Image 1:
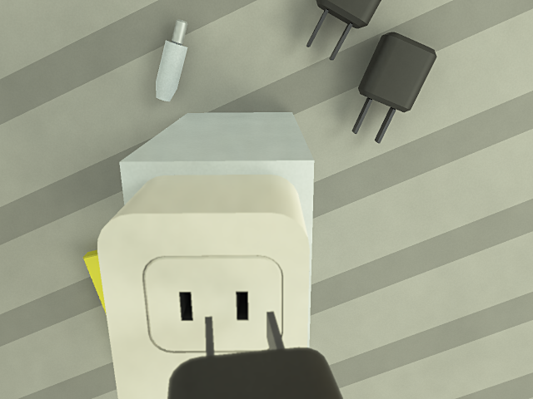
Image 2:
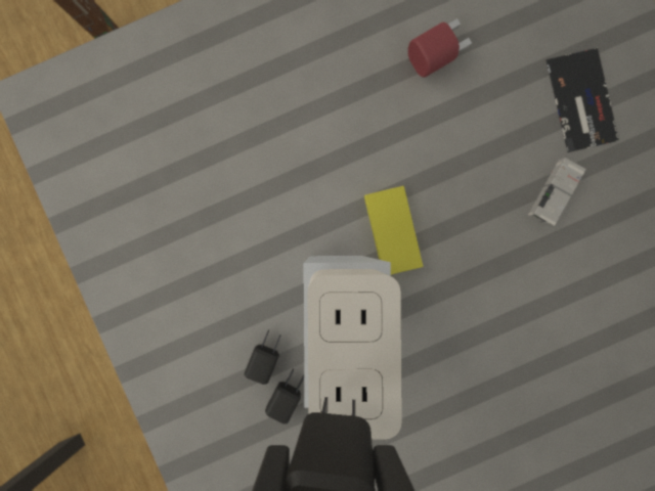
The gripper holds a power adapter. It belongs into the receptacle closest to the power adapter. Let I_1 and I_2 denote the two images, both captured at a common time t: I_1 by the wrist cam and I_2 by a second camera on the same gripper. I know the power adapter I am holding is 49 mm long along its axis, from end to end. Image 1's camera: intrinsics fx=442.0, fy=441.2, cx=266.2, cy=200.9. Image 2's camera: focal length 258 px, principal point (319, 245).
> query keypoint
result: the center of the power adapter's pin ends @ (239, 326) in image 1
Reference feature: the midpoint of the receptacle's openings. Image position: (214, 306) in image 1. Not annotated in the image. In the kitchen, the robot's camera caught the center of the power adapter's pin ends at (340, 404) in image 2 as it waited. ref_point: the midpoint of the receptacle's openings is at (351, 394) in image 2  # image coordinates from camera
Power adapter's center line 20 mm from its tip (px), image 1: (250, 394)
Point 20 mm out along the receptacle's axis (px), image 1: (201, 365)
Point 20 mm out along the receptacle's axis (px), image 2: (357, 422)
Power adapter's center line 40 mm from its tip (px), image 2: (331, 483)
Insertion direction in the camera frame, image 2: [0.00, 0.00, 1.00]
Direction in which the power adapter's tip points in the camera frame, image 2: [0.15, 0.00, 0.99]
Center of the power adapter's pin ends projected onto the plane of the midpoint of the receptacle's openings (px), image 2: (338, 394)
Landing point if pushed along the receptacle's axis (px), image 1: (241, 305)
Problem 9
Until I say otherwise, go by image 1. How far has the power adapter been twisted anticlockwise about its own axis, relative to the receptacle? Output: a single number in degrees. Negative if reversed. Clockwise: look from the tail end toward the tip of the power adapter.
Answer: 0
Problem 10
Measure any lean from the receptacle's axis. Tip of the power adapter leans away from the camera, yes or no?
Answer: Yes
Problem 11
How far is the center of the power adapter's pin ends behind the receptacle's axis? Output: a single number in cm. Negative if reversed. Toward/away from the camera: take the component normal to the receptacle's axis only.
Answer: -0.11
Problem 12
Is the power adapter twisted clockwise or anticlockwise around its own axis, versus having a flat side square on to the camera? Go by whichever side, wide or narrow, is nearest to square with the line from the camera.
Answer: Clockwise
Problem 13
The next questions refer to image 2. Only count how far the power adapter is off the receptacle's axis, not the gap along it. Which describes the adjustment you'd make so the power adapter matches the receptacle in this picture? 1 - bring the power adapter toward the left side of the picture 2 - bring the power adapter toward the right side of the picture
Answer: 2
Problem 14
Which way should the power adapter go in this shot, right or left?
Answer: It should go right.
